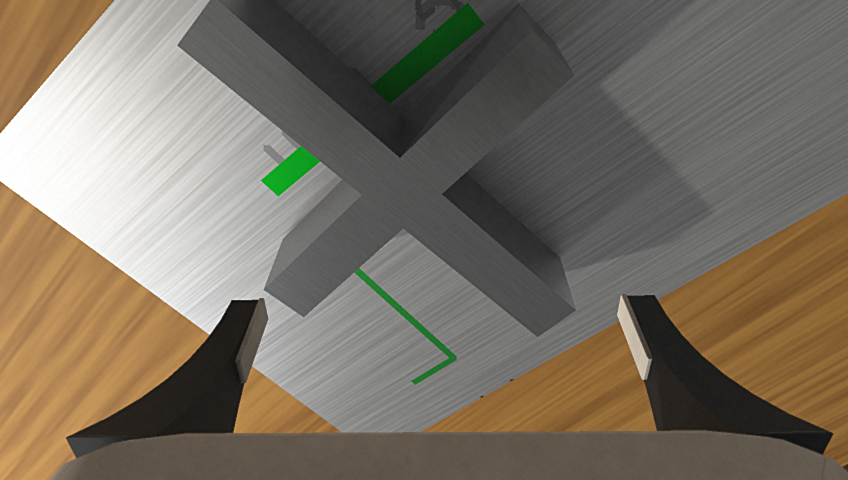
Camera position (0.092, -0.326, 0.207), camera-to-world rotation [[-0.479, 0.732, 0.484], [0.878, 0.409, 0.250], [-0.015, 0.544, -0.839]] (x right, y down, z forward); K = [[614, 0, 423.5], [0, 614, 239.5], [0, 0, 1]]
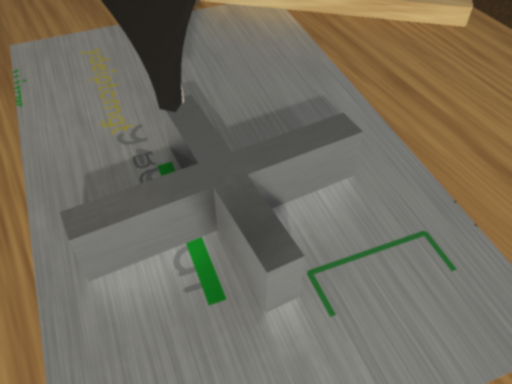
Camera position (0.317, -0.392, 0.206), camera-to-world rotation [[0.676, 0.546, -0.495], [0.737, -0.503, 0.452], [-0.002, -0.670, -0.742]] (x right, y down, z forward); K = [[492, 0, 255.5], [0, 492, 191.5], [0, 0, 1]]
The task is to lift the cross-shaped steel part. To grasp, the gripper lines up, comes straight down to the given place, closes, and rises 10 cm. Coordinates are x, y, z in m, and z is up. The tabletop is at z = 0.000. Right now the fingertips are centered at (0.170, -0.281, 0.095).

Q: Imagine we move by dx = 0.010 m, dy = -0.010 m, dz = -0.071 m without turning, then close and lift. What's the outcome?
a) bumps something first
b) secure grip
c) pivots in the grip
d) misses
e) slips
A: b

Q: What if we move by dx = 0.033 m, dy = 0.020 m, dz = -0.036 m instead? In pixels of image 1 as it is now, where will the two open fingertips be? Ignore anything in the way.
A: (315, 329) and (574, 327)

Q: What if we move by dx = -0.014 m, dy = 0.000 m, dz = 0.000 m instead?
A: (288, 265) and (658, 261)

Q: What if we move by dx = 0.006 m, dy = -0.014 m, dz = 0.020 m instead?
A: (168, 364) and (568, 360)

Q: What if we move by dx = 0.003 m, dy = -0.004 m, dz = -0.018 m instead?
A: (264, 267) and (581, 263)

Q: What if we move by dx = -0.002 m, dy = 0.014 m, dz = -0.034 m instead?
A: (341, 245) and (632, 240)

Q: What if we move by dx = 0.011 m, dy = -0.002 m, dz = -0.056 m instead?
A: (288, 218) and (546, 214)
